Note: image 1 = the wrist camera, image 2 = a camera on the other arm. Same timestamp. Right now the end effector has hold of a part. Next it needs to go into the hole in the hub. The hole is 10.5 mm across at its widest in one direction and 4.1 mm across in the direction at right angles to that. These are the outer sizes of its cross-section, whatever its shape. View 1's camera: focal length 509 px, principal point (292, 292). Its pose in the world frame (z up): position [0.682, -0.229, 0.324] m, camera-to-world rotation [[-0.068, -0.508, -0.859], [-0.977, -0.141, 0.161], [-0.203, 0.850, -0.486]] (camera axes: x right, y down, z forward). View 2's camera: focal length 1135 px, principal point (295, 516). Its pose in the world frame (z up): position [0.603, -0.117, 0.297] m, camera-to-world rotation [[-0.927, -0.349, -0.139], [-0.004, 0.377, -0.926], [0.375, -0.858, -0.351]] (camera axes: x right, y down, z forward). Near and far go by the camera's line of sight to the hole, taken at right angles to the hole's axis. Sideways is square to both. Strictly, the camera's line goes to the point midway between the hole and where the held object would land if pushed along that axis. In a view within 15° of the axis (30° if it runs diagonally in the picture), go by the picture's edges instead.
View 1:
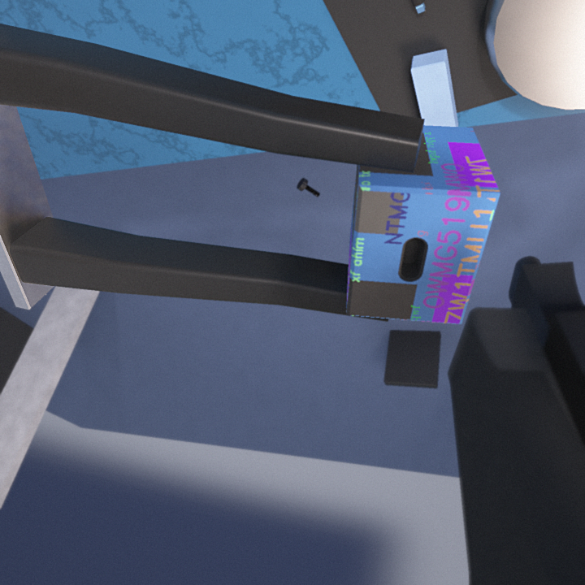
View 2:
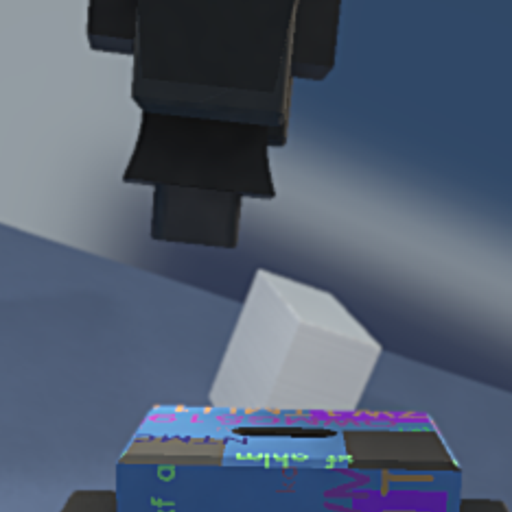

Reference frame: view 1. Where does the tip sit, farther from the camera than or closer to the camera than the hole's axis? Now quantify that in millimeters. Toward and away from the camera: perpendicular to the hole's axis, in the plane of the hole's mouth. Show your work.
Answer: View 1: tip at (523, 278), hole at (412, 260)
View 2: tip at (193, 244), hole at (284, 432)
Let g be the gap along the axis, d the offset away from view 1's camera, and s the offset to the right in view 1
s ≈ 18.3 mm
In view 1 it looks 5.3 mm out along the axis: 0.58 g + 0.8 d - 0.11 s = 5.3
In view 2 it looks 21.8 mm out along the axis: 0.98 g + 0.08 d + 0.19 s = 21.8
Solving: g = 19.1 mm, d = -4.7 mm
So: Closer, 4.7 mm

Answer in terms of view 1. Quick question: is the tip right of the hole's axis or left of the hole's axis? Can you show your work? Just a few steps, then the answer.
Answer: Tip at (523, 278), hole at (412, 260)
Gap along the axis ≈ 19.1 mm
Pushed straight in, it lands at (500, 219)
Its miss has a component of 94.2 px right
Scale that way ≈ 5.16 px/mm
Offset = 94.2 / 5.16 = 18.3 mm
So: Right

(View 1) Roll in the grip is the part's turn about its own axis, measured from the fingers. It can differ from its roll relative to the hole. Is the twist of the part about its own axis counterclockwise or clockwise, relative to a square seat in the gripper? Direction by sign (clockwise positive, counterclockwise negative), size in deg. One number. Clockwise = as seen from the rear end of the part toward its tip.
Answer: -7

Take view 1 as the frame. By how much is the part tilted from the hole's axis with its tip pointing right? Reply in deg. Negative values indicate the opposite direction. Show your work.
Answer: Tip at (523, 278)
20 mm back along its center line: (565, 375)
If it were straight, that would be at (557, 366)
The difference has a component of 7.3 px right
At about 7.99 px/mm, that's 7.3 / 7.99 = 0.9 mm
Its rear end leans asin(0.9 / 20) = 3° that way, so its tip points left
So: -3

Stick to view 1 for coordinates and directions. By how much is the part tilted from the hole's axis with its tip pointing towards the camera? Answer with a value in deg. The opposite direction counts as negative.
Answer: 6

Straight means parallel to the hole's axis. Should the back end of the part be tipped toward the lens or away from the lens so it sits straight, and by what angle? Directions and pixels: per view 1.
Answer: Toward the lens, 6°

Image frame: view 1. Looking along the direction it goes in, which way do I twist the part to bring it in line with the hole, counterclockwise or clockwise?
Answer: Twist it 7° clockwise.

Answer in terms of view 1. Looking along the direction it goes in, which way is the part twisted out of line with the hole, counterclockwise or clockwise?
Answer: It's twisted 7° counterclockwise out of line.

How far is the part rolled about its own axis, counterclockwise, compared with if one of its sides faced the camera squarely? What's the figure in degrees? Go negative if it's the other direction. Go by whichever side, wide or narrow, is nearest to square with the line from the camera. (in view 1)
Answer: -26
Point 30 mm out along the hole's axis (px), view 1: (425, 364)
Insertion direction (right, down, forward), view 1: [0.11, -0.63, 0.77]
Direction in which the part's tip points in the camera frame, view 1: [0.03, -0.69, 0.72]
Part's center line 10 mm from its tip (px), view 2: (201, 155)
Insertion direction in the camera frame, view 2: [-0.02, 0.96, 0.28]
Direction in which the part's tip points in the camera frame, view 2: [-0.11, 0.97, 0.20]
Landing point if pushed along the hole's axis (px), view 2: (194, 404)

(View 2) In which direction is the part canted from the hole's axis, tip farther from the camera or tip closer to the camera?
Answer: Closer

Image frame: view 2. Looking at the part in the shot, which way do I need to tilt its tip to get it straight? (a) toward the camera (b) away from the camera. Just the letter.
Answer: b
